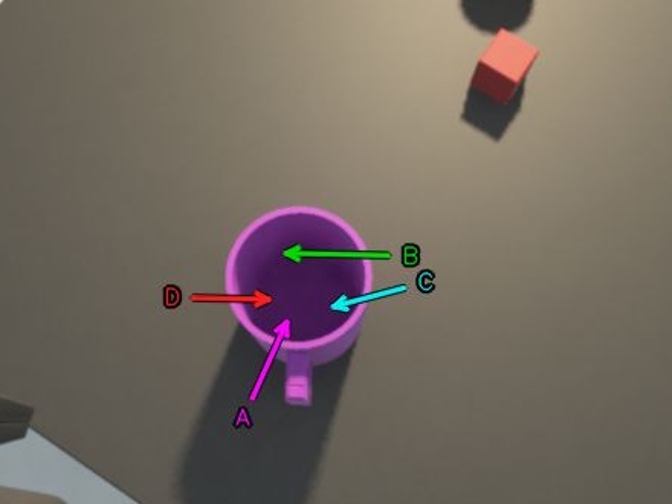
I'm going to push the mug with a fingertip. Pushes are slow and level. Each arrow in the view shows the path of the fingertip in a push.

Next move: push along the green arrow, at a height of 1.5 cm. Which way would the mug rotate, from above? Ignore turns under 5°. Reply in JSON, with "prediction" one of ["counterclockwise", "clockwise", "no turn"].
{"prediction": "counterclockwise"}
